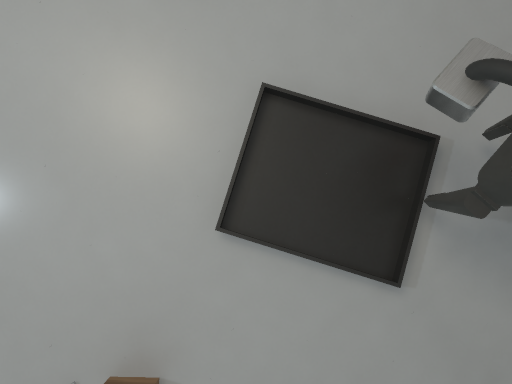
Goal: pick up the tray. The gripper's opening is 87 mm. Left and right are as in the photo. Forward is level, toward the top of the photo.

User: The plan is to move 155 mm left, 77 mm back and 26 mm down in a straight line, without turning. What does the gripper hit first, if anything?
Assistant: The tray
